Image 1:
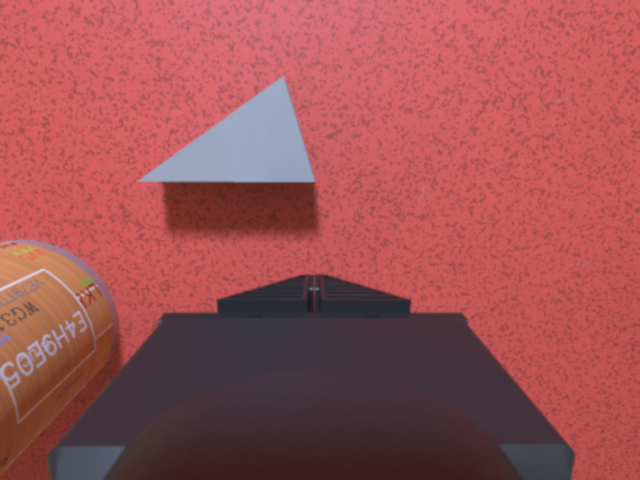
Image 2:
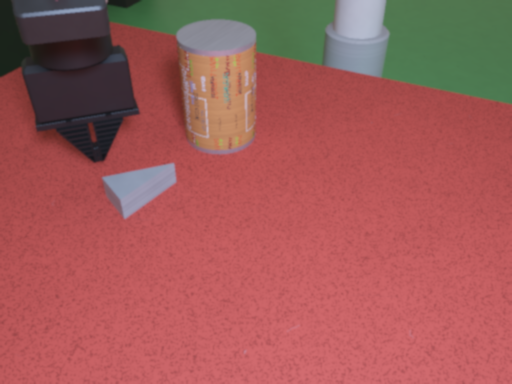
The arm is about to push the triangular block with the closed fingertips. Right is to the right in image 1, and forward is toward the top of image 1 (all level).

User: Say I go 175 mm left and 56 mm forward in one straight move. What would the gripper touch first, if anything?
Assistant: The can
